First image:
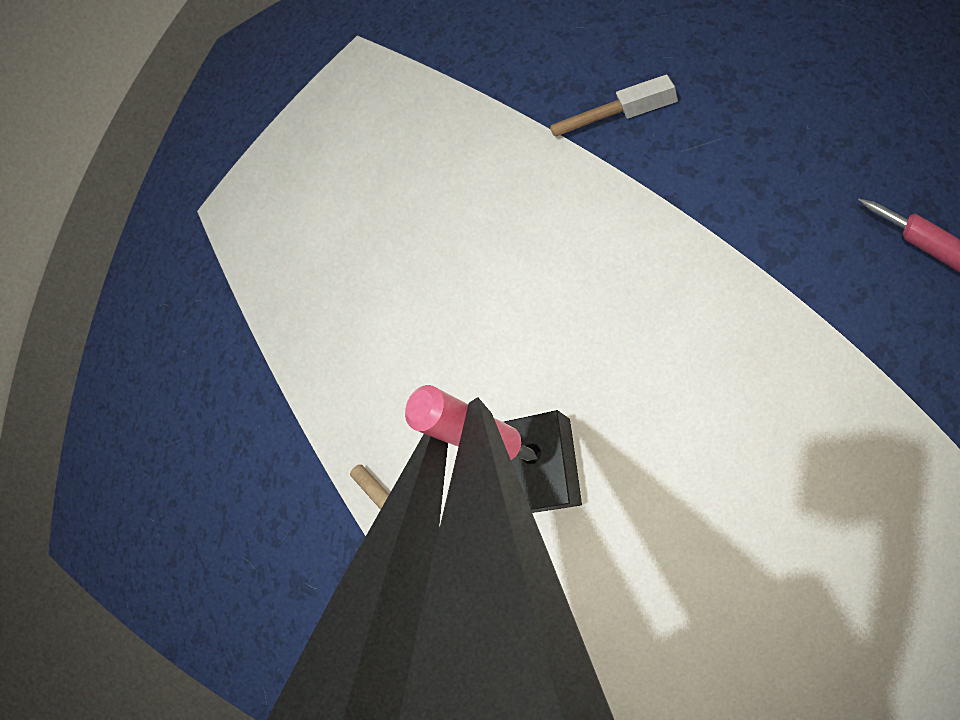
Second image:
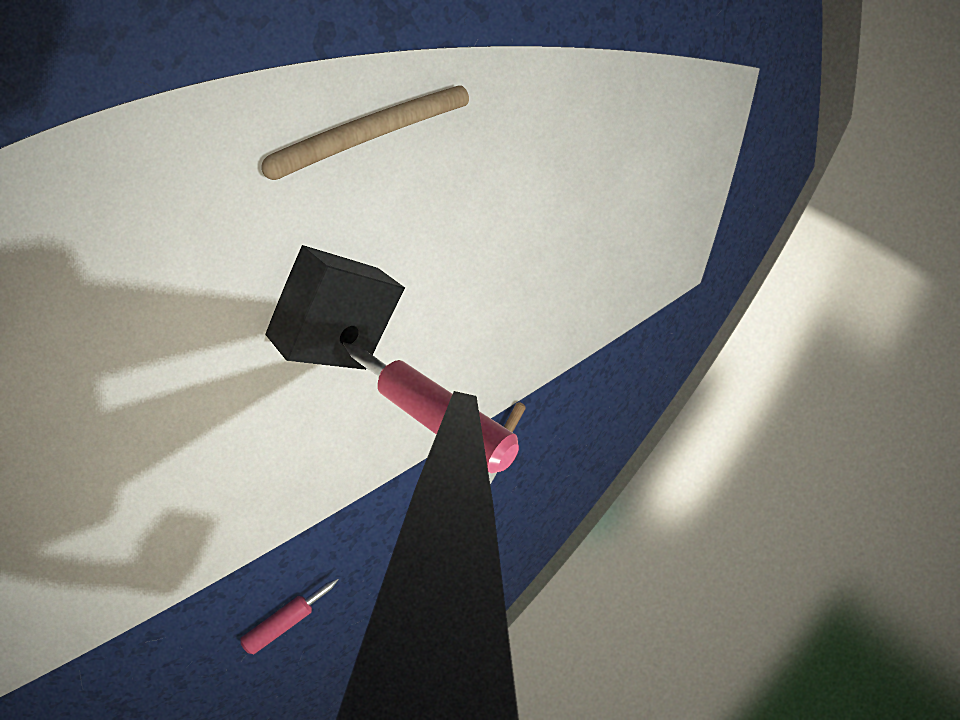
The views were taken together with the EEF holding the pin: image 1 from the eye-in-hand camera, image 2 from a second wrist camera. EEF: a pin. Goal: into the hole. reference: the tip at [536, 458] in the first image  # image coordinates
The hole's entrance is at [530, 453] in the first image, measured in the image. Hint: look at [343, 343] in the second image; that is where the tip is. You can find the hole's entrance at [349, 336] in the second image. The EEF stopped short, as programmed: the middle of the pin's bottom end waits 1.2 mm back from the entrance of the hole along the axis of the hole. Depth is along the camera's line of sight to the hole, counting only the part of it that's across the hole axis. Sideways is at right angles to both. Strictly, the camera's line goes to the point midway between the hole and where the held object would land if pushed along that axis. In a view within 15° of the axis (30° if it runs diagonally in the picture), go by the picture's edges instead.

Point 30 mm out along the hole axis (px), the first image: [499, 441]
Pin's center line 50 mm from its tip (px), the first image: [465, 426]
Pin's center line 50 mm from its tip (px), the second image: [447, 416]
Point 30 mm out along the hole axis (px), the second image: [399, 382]
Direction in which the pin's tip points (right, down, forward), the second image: [-0.75, -0.44, 0.49]
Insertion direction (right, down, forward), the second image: [-0.67, -0.51, 0.54]
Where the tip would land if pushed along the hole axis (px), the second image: [342, 341]
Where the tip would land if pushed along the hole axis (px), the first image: [537, 458]
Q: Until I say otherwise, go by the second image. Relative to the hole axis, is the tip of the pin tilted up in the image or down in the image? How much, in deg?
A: Down, 6°
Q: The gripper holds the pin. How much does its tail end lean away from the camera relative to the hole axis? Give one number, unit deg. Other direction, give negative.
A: 2
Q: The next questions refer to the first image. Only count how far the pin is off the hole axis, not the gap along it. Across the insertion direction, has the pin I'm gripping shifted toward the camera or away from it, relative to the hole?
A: It has shifted toward the camera.
